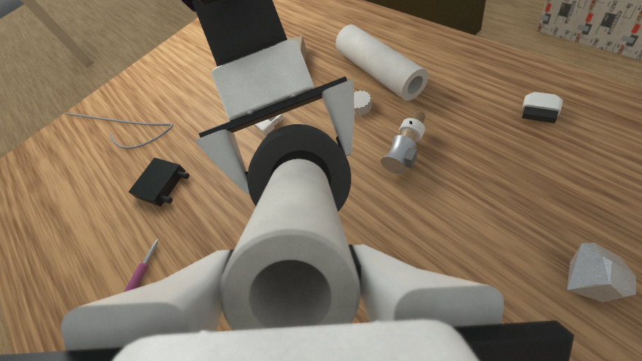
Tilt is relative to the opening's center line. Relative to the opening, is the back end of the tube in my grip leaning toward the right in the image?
No

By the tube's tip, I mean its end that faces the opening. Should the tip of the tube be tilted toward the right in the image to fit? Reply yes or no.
no

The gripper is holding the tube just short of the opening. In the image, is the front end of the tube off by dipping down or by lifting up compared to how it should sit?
down

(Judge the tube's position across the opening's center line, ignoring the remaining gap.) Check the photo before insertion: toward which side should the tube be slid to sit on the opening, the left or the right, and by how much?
The right, 2 mm

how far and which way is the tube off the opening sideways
2 mm left

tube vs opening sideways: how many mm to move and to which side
2 mm, right

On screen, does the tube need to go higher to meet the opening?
Yes

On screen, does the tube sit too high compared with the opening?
No
